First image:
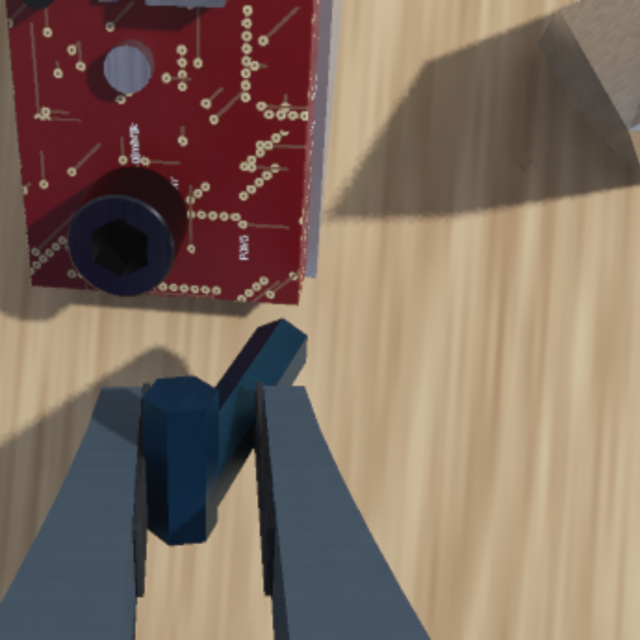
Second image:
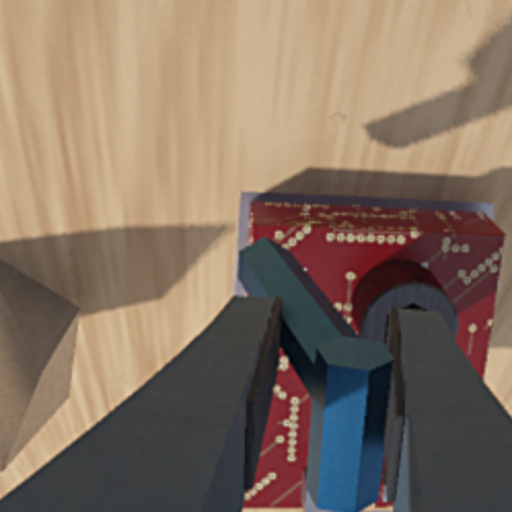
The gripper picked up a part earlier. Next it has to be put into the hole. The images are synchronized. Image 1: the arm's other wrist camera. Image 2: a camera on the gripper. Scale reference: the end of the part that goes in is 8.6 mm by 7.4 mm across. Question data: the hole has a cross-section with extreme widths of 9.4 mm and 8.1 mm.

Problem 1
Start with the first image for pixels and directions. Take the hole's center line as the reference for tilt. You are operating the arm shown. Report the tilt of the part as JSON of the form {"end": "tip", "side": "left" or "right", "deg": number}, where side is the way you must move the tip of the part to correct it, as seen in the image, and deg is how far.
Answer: {"end": "tip", "side": "left", "deg": 11}
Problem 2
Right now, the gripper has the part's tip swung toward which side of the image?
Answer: Right
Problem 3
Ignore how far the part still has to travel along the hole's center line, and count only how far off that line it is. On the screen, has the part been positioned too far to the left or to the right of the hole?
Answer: It has been positioned too far to the right.
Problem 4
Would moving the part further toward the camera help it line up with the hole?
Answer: Yes
